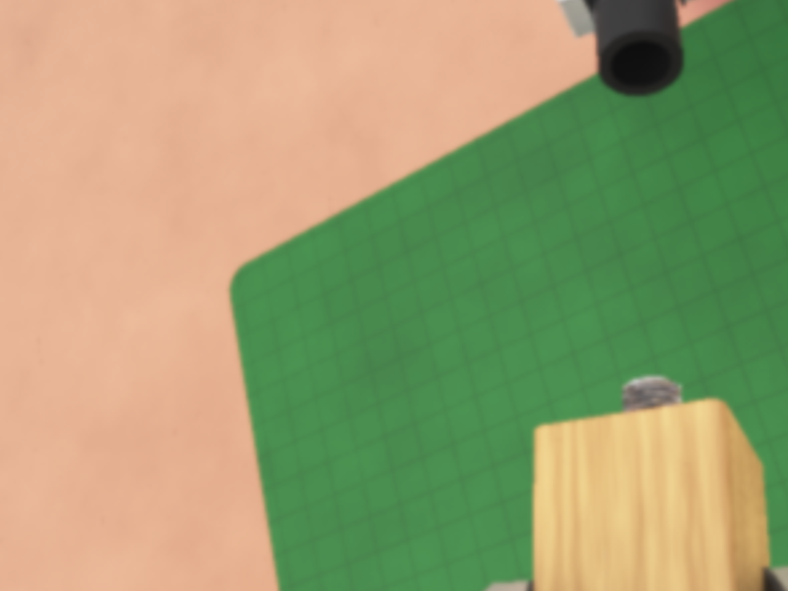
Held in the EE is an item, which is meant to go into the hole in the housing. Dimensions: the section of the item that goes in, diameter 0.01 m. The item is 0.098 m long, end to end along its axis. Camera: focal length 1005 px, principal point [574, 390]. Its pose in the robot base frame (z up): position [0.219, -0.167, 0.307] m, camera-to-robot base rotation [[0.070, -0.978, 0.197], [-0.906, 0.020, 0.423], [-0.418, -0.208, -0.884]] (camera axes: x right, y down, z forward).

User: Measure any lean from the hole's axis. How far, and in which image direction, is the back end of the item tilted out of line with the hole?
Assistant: 3° to the left
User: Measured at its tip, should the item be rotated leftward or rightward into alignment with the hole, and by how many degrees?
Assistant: Leftward, 3°
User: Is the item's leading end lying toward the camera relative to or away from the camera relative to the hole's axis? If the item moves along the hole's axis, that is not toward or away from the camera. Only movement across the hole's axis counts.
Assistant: away
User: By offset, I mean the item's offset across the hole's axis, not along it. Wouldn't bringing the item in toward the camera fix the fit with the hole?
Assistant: Yes
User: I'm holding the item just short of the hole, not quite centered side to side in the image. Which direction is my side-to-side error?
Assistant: Leftward.
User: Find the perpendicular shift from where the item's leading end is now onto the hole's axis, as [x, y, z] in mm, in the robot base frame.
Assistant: [4.0, -6.6, 10.6]
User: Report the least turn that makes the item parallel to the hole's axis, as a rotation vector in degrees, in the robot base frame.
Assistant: [0, 1, 3]
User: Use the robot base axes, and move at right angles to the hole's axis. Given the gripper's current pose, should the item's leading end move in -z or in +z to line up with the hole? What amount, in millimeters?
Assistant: +z, 10.6 mm
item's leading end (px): [651, 389]
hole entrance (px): [640, 64]
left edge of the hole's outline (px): [610, 68]
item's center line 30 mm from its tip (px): [657, 567]
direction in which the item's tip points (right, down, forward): [0.00, -0.90, 0.44]
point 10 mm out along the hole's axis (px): [644, 105]
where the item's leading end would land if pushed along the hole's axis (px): [627, 116]
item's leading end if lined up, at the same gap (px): [669, 349]
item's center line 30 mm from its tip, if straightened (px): [666, 564]
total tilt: 4 degrees
